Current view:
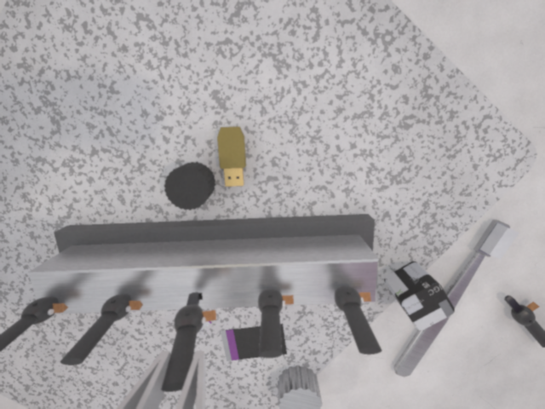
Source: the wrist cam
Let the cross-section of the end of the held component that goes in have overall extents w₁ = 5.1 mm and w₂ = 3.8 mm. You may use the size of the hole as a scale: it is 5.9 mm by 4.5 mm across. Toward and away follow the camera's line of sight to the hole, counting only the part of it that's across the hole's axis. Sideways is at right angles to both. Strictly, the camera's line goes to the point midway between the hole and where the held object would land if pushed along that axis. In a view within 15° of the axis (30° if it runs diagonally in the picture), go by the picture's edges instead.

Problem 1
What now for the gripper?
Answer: Swing the held component's rear end 7° left and 4° away from the camera, pivoting on its tip. Move the held component 1.7 mm right and 2.9 mm away from the camera. Then slide it straight in.
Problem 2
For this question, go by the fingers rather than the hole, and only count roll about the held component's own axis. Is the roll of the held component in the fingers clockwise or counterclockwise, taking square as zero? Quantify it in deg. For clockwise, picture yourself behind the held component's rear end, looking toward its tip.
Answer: Unclear from this view: somewhere between 21° clockwise and 8° counterclockwise. A closer look or another angle would help.
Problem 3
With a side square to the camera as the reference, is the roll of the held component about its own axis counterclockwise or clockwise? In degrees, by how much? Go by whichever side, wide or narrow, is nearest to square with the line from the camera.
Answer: Unclear from this view: probably between 2° counterclockwise and 31° counterclockwise. I'd look again from closer, or from another side.
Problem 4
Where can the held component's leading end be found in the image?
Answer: (195, 293)
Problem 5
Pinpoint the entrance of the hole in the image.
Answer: (197, 296)
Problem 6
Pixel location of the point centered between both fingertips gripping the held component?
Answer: (184, 361)
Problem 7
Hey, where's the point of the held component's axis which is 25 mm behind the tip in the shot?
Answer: (188, 323)
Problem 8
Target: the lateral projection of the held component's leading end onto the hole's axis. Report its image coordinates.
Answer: (196, 298)
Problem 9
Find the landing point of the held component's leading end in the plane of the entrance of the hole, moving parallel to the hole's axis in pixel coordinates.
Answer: (196, 291)
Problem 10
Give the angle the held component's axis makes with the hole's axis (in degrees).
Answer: 8
